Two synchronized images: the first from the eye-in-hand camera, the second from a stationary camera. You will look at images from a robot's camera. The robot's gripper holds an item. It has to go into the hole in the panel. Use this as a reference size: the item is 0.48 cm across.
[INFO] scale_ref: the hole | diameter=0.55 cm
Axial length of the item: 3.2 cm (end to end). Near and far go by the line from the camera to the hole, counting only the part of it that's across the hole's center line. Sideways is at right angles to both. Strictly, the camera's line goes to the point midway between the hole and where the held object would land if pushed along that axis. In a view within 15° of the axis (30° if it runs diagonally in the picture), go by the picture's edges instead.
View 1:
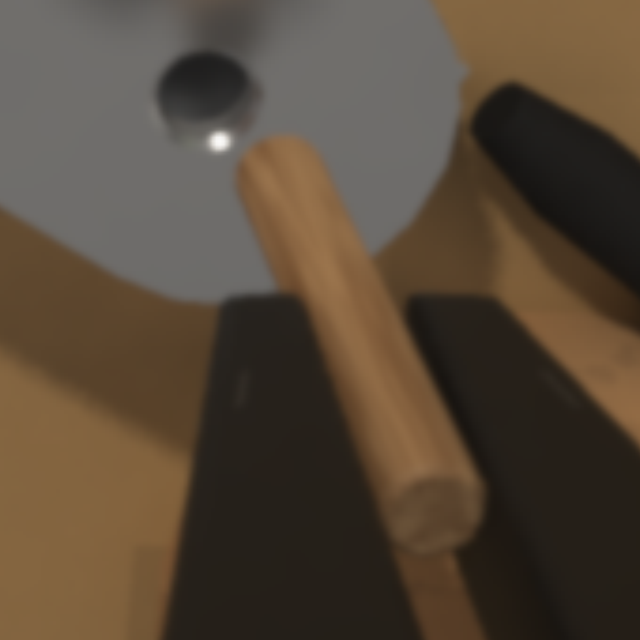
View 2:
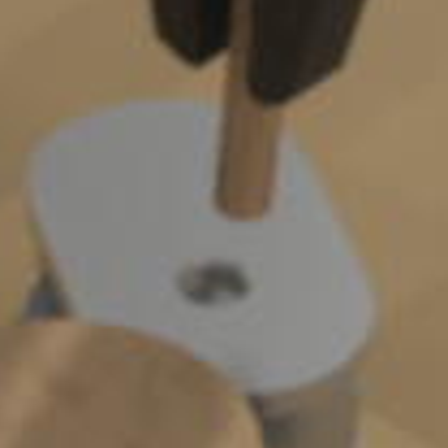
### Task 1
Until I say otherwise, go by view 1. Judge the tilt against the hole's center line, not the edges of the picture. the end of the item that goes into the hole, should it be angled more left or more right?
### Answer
right
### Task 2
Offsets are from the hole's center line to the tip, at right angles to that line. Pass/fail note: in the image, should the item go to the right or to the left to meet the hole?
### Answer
To the left
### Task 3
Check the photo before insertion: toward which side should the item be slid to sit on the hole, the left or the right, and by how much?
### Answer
The left, 2.4 mm
